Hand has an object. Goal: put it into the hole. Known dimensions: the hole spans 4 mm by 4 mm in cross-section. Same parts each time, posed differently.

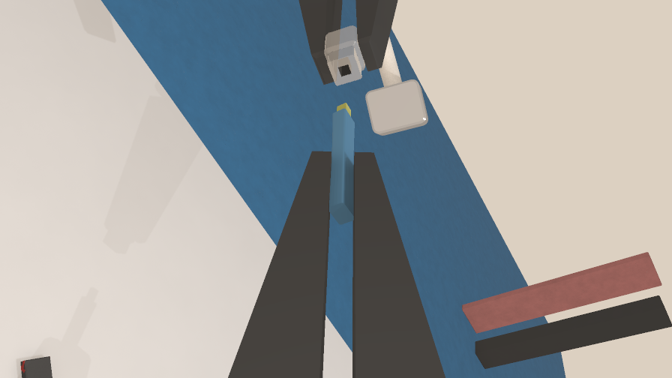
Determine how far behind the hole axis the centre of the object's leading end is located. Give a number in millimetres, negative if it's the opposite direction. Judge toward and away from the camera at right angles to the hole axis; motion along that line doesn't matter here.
0.0
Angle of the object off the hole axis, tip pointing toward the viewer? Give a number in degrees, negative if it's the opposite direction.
1
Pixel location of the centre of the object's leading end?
(344, 108)

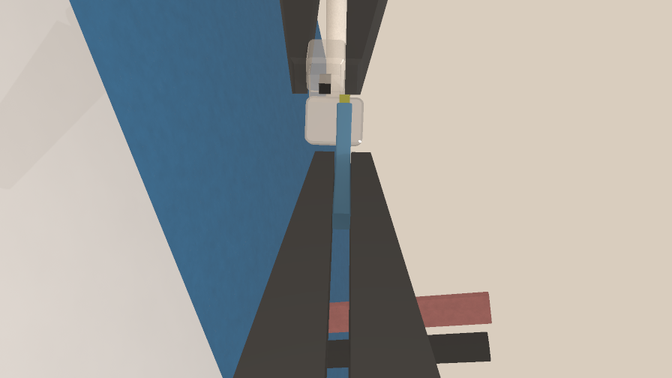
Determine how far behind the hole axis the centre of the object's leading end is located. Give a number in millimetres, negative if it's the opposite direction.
1.9
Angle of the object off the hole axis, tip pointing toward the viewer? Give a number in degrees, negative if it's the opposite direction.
8
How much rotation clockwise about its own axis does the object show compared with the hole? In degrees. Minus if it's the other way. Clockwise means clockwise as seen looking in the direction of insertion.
0
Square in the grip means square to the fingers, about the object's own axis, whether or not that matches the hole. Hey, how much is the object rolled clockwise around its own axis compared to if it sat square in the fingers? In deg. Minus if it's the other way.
0
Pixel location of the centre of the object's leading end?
(344, 98)

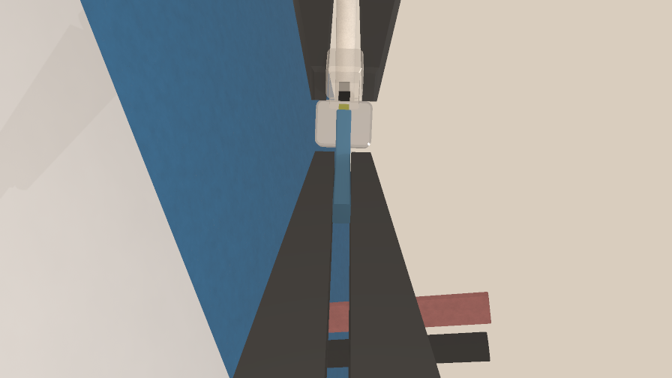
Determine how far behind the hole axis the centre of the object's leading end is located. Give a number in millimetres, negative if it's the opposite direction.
0.0
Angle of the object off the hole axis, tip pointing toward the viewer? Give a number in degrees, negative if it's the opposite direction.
0
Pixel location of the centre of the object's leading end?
(343, 108)

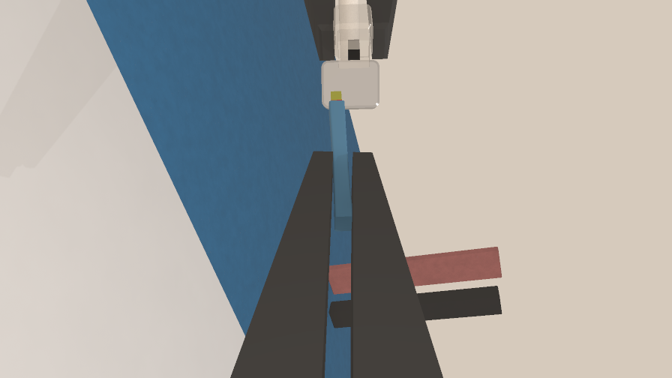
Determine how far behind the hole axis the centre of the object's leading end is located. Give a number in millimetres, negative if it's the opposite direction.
7.9
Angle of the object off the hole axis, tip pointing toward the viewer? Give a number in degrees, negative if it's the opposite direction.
7
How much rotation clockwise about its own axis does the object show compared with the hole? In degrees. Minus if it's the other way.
2
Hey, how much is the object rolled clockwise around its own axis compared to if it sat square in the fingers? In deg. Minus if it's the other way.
0
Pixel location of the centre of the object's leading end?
(335, 95)

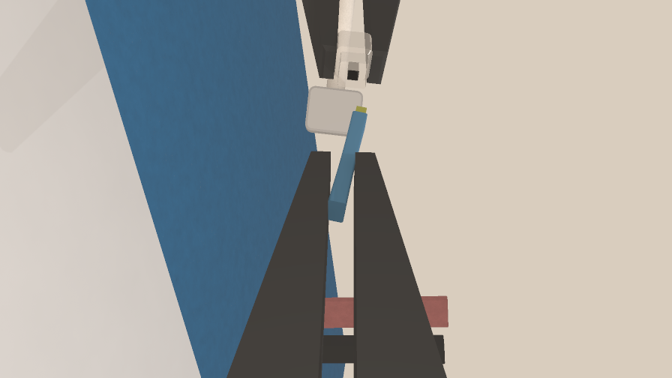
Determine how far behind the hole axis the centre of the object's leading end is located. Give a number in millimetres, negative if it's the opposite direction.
0.5
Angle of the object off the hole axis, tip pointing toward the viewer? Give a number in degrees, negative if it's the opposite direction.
-2
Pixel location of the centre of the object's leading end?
(361, 110)

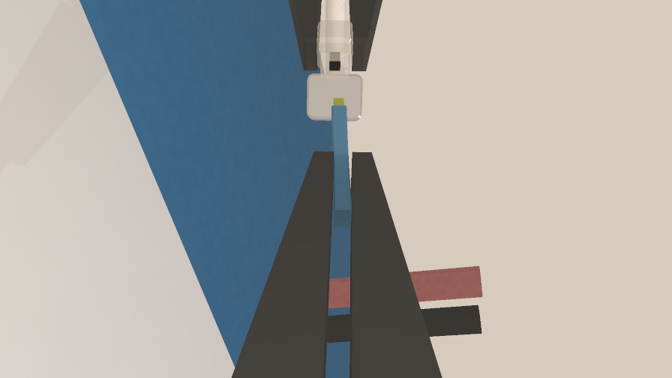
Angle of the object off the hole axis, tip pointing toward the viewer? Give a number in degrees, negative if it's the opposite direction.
3
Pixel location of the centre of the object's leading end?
(338, 102)
